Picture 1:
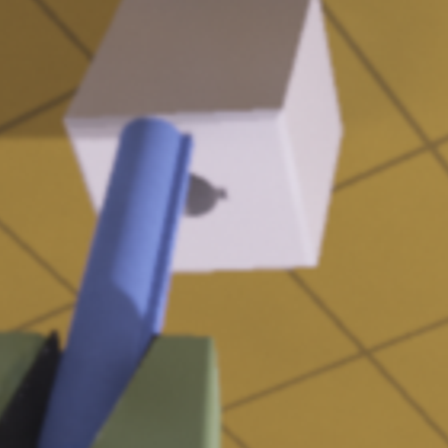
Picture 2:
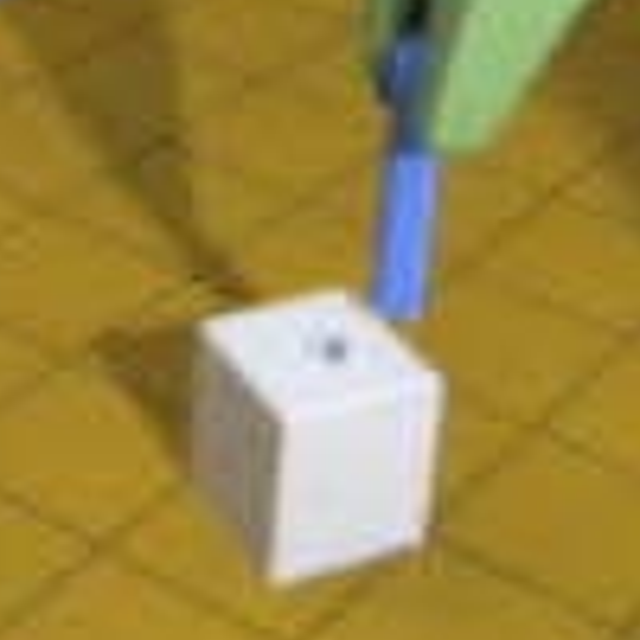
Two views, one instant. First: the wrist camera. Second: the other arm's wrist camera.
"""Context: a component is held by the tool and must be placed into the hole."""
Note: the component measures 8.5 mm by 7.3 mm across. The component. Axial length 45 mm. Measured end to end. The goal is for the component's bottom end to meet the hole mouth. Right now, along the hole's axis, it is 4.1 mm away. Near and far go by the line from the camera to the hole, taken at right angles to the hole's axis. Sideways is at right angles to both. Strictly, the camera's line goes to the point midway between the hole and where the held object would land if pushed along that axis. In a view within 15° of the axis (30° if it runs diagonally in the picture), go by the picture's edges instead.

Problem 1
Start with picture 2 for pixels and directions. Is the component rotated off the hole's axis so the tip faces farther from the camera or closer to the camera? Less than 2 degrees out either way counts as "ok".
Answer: farther
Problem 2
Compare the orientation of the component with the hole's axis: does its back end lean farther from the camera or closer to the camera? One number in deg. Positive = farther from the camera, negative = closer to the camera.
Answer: -6
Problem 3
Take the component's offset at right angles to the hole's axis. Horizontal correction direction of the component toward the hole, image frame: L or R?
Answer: L
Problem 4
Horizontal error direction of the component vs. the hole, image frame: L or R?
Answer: R
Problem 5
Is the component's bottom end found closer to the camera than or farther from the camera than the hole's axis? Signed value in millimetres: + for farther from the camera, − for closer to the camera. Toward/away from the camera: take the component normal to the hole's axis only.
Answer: 7.5
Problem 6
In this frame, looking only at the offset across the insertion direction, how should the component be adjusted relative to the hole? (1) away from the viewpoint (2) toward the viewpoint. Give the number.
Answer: 2
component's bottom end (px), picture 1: [152, 138]
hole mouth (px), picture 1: [187, 195]
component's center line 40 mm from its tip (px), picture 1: [86, 424]
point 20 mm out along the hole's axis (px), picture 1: [149, 311]
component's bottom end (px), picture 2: [394, 301]
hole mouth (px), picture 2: [322, 344]
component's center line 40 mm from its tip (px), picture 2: [417, 77]
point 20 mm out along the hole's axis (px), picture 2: [333, 229]
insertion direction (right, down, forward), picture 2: [-0.05, 0.89, 0.46]
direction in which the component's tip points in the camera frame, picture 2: [-0.03, 0.84, 0.54]
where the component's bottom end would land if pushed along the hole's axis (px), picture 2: [392, 324]
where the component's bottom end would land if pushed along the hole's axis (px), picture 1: [160, 116]
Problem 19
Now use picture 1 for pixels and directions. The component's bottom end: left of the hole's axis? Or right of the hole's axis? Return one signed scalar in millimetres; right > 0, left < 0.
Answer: -6.2
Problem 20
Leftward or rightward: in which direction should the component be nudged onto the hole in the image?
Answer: Rightward
